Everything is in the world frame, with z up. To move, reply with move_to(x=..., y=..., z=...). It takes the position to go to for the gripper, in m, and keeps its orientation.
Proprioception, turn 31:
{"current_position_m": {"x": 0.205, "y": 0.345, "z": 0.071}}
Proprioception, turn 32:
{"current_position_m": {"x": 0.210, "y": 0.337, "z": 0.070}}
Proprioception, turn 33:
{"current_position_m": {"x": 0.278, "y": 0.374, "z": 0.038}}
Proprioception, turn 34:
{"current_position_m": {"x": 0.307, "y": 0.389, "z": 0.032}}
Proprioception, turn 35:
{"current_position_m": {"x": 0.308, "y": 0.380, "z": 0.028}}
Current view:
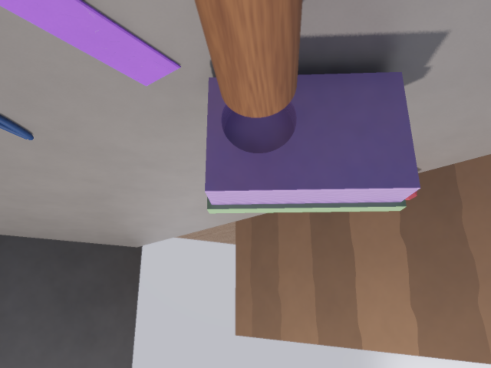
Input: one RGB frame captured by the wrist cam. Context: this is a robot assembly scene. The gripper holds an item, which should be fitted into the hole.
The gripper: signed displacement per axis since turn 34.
{"x": 0.001, "y": -0.009, "z": -0.004}
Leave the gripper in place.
move_to(x=0.308, y=0.380, z=0.028)
